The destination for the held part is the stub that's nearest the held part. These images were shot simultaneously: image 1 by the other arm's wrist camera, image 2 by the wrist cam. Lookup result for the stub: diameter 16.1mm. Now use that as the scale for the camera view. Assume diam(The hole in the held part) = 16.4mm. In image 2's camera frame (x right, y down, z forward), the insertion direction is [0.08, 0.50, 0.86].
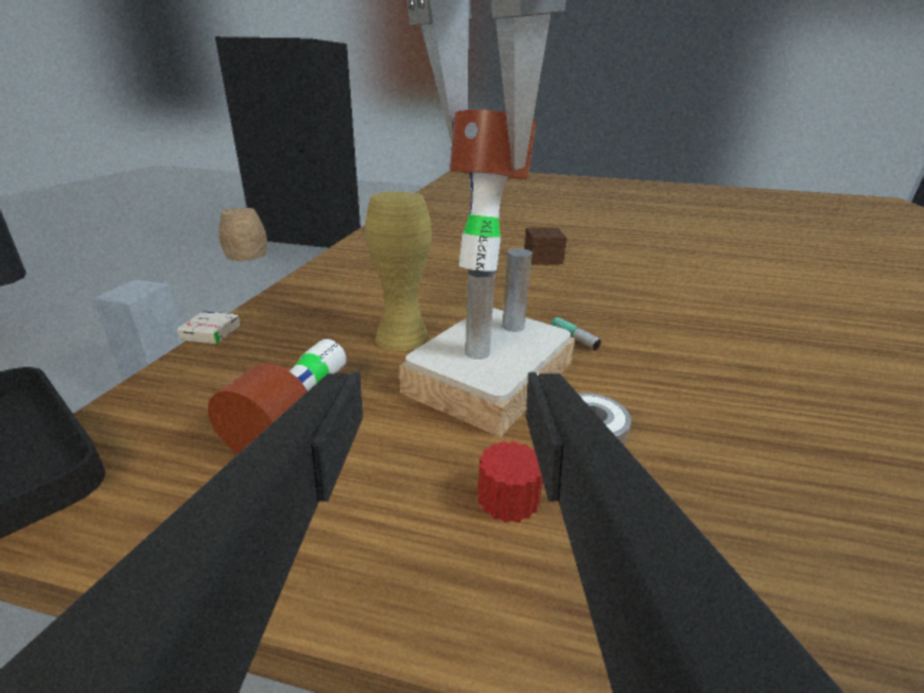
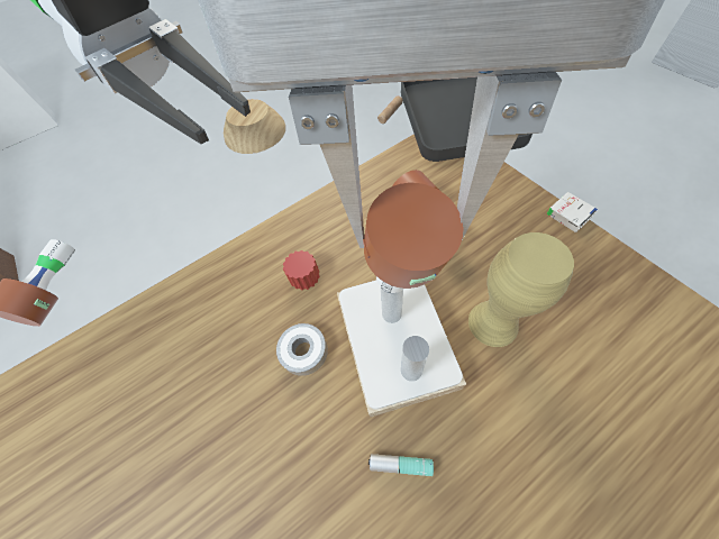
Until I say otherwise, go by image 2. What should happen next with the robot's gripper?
Tilt the held part's rear end 7 degrees to the left and 11 degrees away from the viewer, pivoting on its leading end. Shift the held part 0.05 cm to the left and 0.25 cm toward the viewer. Then push it straight on.
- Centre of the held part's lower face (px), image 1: [477, 267]
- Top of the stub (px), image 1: [481, 272]
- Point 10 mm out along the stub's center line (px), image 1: [482, 256]
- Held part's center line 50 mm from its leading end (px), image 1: [488, 177]
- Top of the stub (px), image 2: [391, 282]
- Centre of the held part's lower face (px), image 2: [392, 277]
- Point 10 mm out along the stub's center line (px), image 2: [391, 275]
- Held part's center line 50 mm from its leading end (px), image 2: [404, 249]
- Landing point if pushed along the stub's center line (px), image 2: [392, 279]
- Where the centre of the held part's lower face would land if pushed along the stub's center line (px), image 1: [477, 273]

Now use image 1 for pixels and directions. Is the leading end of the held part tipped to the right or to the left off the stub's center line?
Left

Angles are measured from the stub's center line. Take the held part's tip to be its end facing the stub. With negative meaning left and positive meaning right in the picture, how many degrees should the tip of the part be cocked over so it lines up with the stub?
4°

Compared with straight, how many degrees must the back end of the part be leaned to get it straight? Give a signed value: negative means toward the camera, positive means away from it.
-13°

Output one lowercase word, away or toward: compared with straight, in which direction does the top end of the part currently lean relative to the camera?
away
